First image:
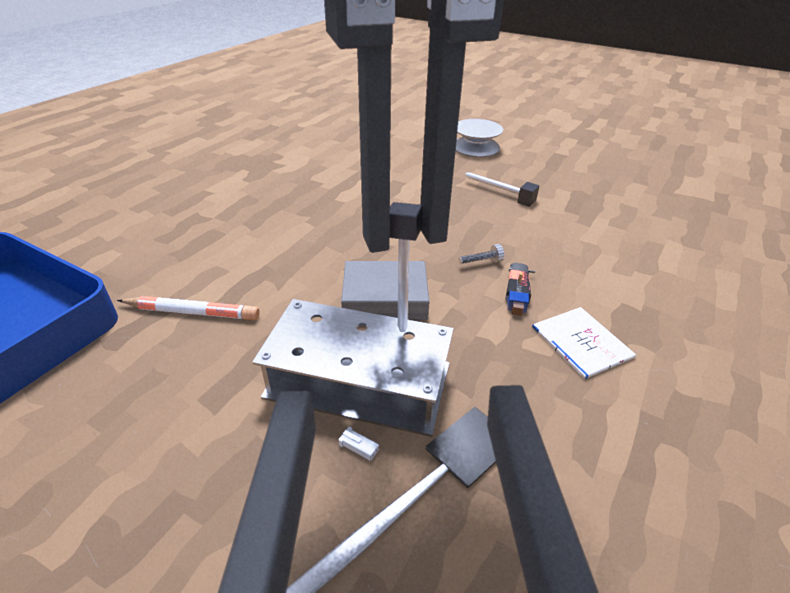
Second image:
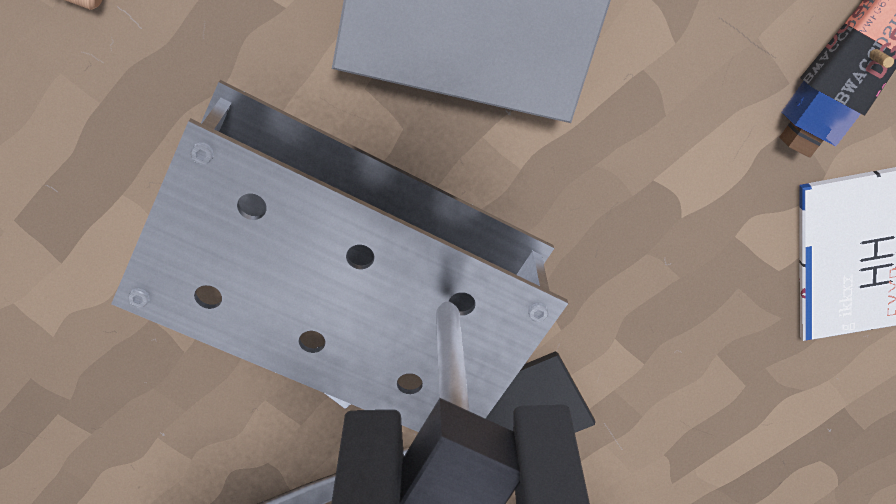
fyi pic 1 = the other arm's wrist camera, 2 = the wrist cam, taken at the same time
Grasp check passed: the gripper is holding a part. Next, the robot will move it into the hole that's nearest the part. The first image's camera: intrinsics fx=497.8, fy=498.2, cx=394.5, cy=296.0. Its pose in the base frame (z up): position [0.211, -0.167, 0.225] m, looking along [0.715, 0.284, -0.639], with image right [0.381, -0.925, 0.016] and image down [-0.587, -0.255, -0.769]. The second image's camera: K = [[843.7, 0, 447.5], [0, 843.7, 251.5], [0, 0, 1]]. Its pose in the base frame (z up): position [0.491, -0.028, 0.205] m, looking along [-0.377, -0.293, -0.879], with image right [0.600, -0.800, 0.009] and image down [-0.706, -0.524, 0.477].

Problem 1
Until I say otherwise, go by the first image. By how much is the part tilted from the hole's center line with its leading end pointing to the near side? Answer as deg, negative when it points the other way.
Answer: 8
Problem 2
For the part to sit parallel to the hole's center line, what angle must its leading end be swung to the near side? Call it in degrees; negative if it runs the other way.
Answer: -8
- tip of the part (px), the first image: [402, 330]
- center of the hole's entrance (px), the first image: [409, 335]
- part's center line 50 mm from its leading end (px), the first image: [403, 251]
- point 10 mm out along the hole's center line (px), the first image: [409, 322]
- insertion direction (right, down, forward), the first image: [-0.02, 0.77, 0.64]
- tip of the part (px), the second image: [447, 308]
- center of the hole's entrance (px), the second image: [461, 304]
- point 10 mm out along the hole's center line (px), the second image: [462, 326]
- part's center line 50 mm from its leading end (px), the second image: [455, 417]
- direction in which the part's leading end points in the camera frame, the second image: [-0.03, -0.35, 0.94]
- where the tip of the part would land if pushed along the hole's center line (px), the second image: [447, 300]
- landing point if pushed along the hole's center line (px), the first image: [402, 335]
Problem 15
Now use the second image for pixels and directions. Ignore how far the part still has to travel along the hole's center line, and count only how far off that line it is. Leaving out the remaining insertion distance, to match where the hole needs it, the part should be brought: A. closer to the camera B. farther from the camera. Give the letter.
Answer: B
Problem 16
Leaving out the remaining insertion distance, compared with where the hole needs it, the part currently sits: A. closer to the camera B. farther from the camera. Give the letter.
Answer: A
